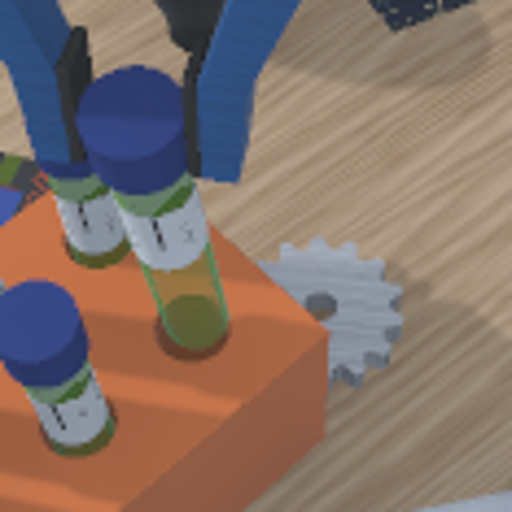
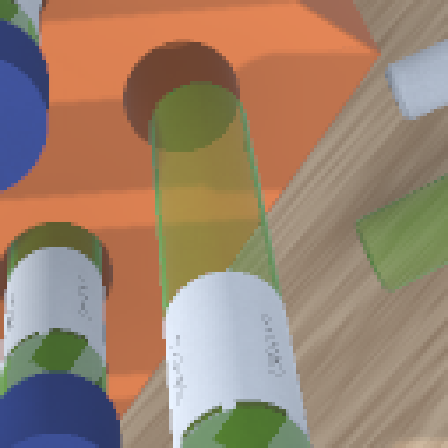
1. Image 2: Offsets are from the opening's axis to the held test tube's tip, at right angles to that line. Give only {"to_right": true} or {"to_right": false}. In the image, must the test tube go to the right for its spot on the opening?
{"to_right": false}
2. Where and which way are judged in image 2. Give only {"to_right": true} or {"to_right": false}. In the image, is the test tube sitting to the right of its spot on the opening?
{"to_right": true}
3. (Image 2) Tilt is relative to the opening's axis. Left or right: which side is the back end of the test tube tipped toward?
Left
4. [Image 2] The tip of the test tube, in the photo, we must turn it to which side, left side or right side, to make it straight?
left
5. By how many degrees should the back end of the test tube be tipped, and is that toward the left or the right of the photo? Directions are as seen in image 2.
2°, toward the right.
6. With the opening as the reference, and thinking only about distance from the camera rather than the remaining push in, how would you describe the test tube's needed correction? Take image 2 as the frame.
Closer to the camera
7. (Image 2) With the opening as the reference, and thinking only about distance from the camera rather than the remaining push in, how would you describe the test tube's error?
Further from the camera than the target
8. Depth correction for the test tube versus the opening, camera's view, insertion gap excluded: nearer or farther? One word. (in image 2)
nearer
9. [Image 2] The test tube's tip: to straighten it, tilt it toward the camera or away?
Away, by 6°.
